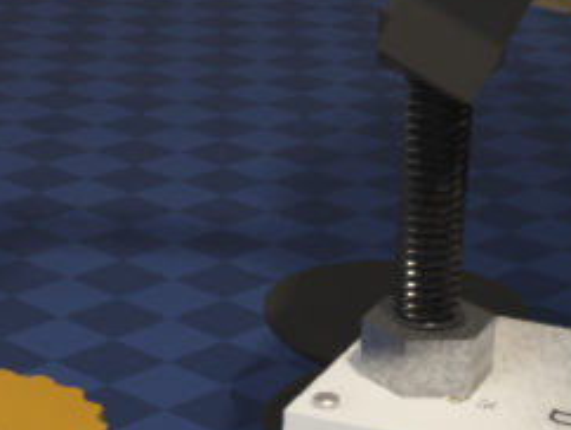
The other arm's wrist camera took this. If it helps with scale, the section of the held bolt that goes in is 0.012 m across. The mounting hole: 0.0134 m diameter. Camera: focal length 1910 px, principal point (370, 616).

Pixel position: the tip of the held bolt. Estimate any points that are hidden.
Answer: (425, 317)

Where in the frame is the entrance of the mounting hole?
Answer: (429, 316)

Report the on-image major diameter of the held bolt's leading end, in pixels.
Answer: 65

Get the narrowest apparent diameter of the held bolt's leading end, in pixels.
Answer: 25

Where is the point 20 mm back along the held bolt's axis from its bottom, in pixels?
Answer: (432, 207)

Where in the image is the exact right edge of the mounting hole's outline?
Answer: (467, 319)

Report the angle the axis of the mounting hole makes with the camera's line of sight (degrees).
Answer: 68

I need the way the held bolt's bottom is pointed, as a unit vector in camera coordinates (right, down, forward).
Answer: [-0.04, 0.86, 0.51]

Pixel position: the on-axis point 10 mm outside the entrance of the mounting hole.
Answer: (433, 262)

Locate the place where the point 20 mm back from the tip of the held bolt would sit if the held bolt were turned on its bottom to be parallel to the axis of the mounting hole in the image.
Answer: (432, 207)

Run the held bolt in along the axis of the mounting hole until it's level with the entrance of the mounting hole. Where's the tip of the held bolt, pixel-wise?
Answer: (425, 318)
